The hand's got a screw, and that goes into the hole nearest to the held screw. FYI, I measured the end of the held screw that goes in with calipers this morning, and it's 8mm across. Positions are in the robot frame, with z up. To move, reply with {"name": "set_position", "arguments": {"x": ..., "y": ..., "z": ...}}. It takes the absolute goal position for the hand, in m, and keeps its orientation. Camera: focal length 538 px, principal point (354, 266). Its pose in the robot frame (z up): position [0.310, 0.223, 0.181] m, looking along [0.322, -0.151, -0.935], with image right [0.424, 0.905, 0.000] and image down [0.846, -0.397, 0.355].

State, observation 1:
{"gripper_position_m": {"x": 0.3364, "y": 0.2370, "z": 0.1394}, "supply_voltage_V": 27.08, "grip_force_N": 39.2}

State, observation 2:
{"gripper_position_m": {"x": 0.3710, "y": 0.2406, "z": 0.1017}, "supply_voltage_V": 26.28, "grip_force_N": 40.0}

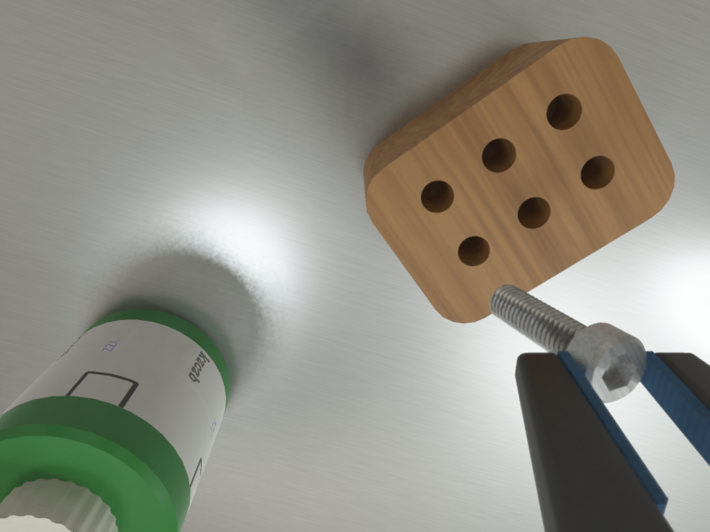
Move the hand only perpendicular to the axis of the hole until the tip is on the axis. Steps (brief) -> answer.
Now at {"x": 0.3710, "y": 0.2406, "z": 0.1017}
Move by {"x": 0.0006, "y": 0.0002, "z": 0.0000}
x: 0.3710 + 0.0006 = 0.3716
y: 0.2406 + 0.0002 = 0.2408
z: 0.1017 + 0.0000 = 0.1017
Final answer: {"name": "set_position", "arguments": {"x": 0.3716, "y": 0.2408, "z": 0.1017}}
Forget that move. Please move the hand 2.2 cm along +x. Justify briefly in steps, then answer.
Now at {"x": 0.3710, "y": 0.2406, "z": 0.1017}
Move by {"x": 0.0220, "y": 0.0000, "z": 0.0000}
x: 0.3710 + 0.0220 = 0.3930
y: 0.2406 + 0.0000 = 0.2406
z: 0.1017 + 0.0000 = 0.1017
Final answer: {"name": "set_position", "arguments": {"x": 0.3930, "y": 0.2406, "z": 0.1017}}
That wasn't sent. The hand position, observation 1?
{"x": 0.3364, "y": 0.2370, "z": 0.1394}
